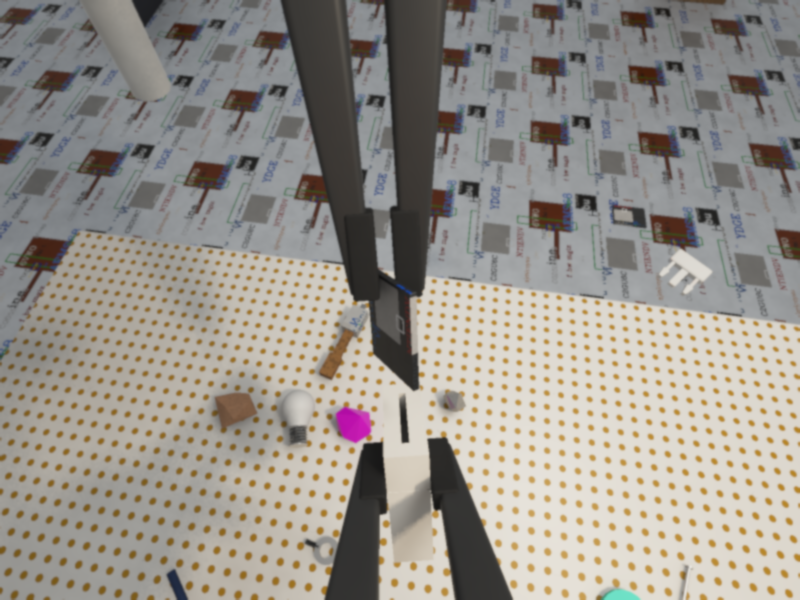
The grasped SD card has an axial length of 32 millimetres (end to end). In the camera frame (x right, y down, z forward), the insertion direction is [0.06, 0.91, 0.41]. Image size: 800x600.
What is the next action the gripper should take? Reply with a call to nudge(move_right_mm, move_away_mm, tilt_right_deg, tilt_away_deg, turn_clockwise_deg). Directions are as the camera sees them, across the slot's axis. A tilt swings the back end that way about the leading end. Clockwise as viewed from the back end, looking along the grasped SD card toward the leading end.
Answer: nudge(1.7, -1.7, -1, 2, 30)

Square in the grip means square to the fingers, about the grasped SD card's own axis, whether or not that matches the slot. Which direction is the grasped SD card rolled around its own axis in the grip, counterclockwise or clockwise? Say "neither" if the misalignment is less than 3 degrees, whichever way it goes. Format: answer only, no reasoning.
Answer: Counterclockwise

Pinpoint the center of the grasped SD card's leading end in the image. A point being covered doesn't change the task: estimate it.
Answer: [394, 370]

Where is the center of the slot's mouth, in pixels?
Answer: [403, 416]

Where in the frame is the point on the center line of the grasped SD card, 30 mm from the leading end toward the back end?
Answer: [389, 284]

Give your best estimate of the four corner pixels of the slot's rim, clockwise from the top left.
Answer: [398, 393], [405, 392], [409, 442], [401, 443]

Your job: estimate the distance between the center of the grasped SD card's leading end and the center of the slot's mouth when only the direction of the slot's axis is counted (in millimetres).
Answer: 17 mm

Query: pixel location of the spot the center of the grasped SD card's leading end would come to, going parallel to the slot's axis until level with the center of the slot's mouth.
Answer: [398, 413]

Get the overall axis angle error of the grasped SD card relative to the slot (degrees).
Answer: 2 degrees
